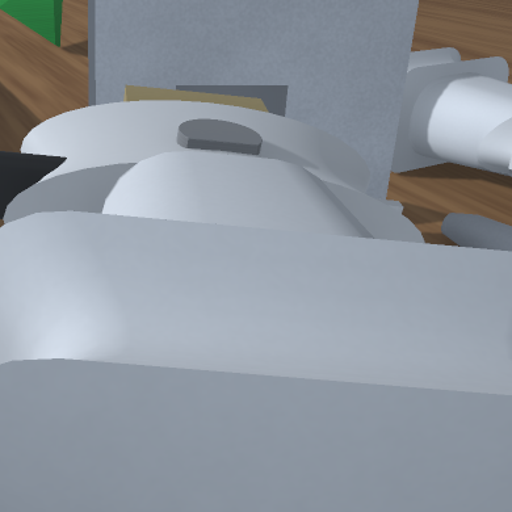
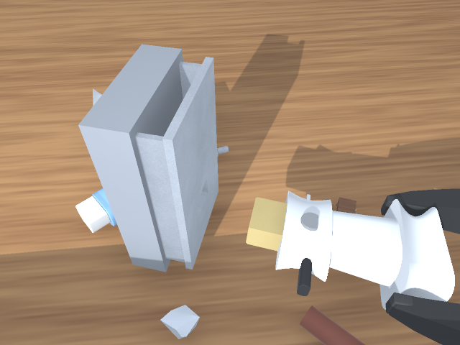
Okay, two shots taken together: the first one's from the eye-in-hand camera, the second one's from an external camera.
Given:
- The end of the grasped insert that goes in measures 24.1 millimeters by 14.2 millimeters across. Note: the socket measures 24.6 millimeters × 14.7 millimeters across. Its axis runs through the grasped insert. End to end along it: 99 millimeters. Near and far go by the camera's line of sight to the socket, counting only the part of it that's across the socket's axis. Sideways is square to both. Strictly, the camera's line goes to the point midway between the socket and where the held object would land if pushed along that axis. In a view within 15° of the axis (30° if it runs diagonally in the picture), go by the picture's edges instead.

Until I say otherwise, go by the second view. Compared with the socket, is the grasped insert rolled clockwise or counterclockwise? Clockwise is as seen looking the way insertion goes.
clockwise

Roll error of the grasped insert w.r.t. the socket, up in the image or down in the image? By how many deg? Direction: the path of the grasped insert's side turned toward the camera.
5.9° up

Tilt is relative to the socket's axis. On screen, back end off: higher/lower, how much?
Lower, 2.1°

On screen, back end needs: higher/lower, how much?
Higher, 2.1°

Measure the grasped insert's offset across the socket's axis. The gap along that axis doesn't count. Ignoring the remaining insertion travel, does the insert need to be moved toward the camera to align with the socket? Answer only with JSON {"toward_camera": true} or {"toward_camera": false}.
{"toward_camera": false}

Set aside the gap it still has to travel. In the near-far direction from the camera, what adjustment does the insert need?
Move it farther from the camera.

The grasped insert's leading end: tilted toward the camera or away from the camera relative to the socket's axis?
toward

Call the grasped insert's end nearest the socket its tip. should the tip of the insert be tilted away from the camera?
yes

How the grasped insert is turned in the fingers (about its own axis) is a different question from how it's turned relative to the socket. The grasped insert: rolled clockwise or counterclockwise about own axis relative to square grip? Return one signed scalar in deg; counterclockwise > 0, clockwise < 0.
-5.9
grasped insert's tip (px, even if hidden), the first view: [186, 128]
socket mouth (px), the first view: [229, 118]
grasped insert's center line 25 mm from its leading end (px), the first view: [201, 182]
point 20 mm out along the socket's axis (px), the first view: [243, 144]
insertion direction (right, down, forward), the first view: [0.00, -0.44, 0.90]
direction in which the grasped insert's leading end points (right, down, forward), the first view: [0.00, -0.50, 0.87]
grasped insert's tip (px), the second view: [250, 219]
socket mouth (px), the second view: [202, 199]
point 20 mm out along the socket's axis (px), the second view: [233, 205]
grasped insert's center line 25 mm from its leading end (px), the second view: [293, 229]
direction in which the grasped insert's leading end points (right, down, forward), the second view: [-0.97, -0.21, 0.12]
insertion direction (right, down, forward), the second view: [-0.97, -0.17, 0.17]
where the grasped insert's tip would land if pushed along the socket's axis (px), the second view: [195, 209]
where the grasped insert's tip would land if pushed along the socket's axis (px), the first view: [172, 86]
